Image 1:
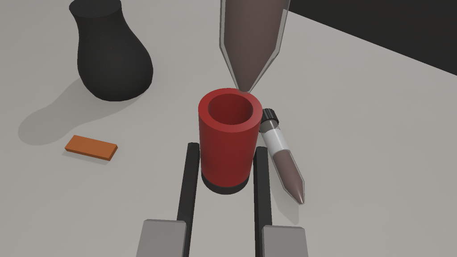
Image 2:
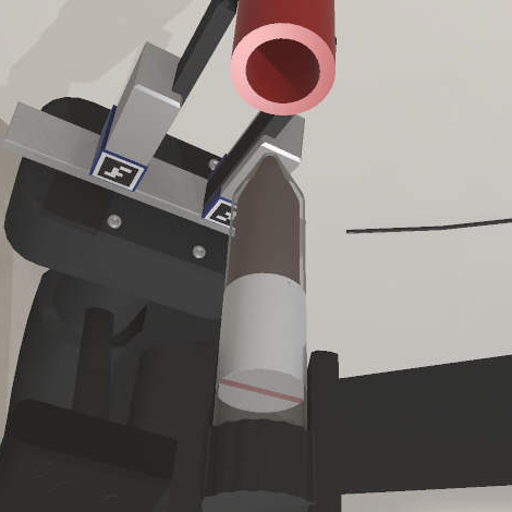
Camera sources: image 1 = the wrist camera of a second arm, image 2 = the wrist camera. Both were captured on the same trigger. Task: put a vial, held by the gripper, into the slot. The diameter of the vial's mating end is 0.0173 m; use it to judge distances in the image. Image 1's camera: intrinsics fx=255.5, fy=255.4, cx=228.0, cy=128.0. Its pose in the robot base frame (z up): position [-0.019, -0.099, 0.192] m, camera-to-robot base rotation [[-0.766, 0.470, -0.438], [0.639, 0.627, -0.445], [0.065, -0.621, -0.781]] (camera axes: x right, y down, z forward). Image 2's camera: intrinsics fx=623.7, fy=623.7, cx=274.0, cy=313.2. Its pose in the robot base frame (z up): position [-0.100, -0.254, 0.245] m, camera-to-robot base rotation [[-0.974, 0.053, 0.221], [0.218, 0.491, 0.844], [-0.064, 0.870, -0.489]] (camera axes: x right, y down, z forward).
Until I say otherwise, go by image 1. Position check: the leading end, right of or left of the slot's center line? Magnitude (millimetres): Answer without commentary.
4.3 mm right
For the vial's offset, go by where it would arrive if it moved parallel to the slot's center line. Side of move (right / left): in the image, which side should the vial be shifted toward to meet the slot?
Left
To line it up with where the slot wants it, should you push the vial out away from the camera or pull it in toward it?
Push out
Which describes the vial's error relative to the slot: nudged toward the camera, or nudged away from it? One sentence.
It's nudged toward the camera.
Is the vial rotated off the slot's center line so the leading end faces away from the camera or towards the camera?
towards
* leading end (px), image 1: [244, 90]
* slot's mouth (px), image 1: [230, 108]
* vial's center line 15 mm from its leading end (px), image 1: [249, 48]
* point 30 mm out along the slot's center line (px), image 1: [235, 40]
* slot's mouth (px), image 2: [282, 72]
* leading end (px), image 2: [270, 159]
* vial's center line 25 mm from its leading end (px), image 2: [267, 232]
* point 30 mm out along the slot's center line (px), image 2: [278, 155]
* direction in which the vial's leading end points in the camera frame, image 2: [0.02, -0.82, 0.58]
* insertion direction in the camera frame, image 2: [0.04, -0.84, 0.55]
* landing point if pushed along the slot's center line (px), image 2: [273, 110]
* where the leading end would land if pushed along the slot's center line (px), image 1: [239, 129]
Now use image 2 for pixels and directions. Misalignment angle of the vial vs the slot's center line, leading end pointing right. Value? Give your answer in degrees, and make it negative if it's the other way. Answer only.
-1
